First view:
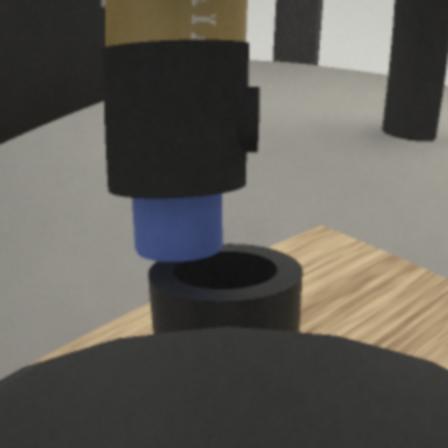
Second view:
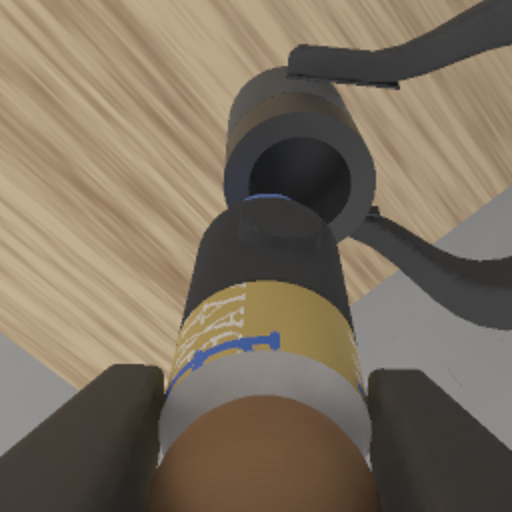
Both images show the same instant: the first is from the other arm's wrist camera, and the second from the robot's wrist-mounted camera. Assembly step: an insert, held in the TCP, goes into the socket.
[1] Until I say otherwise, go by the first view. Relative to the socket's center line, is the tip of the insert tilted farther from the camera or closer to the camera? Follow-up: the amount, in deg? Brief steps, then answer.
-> If it were straight, the insert would be seen about 71° from end-on
It's seen about 73° from end-on
Its rear end leans 73 - 71 = 2° farther from the camera, so its tip points closer to the camera
Answer: 2° closer
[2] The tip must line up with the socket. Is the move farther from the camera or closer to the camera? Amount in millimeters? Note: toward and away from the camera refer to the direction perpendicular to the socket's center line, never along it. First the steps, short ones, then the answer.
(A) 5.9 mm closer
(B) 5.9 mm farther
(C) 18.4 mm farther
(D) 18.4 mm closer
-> The first view: tip at (178, 248), socket at (225, 268)
The second view: tip at (268, 233), socket at (300, 186)
Let g be the gap along the axis, d the offset away from the first view's camera, and s the offset to the right in the first view
s ≈ -8.8 mm
In the first view it looks 4.3 mm out along the axis: 0.93 g + 0.37 d + 0.02 s = 4.3
In the second view it looks -7.7 mm across the axis (right is positive): -0.97 d + 0.22 s = -7.7
Solving: g = 2.4 mm, d = 5.9 mm
Answer: A
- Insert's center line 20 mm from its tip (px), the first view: (176, 147)
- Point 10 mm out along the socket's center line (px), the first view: (224, 218)
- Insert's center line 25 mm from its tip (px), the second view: (267, 302)
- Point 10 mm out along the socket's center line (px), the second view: (304, 207)
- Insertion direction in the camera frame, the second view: [-0.04, -0.44, 0.90]
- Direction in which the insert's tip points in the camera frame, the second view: [0.00, -0.43, 0.90]
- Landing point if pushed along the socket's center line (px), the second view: (268, 227)
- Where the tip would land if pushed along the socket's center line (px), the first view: (179, 259)
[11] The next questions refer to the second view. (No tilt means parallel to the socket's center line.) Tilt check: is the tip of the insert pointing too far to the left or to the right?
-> right
